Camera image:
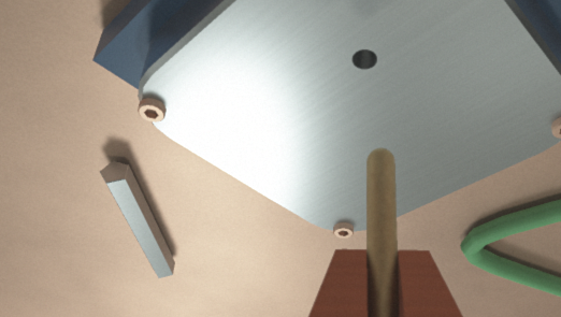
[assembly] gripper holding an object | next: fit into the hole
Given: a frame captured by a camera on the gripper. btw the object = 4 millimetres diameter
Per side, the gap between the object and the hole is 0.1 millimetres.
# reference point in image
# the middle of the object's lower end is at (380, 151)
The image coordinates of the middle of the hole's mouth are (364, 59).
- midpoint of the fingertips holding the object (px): (381, 266)
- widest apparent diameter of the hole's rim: 25 px
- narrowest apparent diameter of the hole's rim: 20 px
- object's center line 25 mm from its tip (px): (382, 310)
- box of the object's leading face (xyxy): [374, 147, 387, 155]
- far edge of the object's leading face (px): (380, 155)
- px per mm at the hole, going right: 6.0
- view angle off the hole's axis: 41°
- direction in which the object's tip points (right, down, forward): [0.02, -0.86, 0.51]
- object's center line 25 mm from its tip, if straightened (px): (382, 310)
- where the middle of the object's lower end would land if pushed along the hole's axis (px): (379, 44)
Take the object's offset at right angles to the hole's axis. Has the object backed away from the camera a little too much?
No
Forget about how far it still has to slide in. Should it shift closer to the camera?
No
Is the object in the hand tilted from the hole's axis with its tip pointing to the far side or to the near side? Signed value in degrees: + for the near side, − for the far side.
0
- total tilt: 0°
